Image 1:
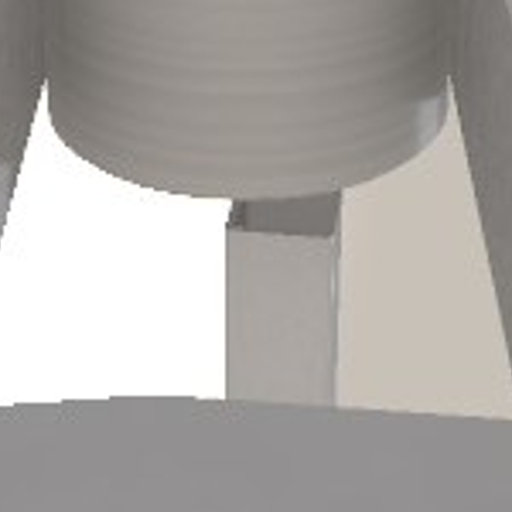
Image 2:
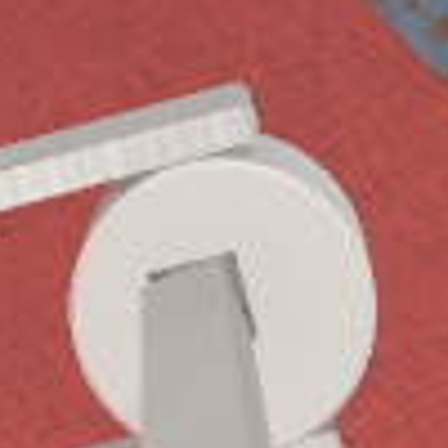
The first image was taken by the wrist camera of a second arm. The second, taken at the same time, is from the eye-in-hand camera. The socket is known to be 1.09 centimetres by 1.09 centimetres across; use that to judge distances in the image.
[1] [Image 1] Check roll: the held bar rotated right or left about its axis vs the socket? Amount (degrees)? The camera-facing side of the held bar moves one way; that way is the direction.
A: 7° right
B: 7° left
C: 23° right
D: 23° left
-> B
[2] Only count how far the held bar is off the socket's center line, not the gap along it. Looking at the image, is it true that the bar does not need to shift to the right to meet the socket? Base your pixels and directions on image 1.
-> Yes
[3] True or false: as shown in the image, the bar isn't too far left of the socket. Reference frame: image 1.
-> True
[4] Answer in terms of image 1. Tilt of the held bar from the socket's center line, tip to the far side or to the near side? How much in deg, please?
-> Near side, 3°
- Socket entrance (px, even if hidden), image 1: (268, 115)
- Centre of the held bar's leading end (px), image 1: (285, 204)
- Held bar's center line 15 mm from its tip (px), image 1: (283, 337)
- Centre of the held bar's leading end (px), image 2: (195, 311)
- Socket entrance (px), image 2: (202, 306)
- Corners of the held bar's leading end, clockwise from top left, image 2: (138, 288), (218, 254), (252, 334), (172, 367)
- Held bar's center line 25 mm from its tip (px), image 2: (200, 367)
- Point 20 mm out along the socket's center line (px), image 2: (198, 347)
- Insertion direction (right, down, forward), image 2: [0.00, -0.39, 0.92]
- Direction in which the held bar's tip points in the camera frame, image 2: [-0.05, -0.38, 0.92]
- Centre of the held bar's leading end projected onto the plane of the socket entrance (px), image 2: (197, 293)
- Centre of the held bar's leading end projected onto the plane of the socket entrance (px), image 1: (285, 116)
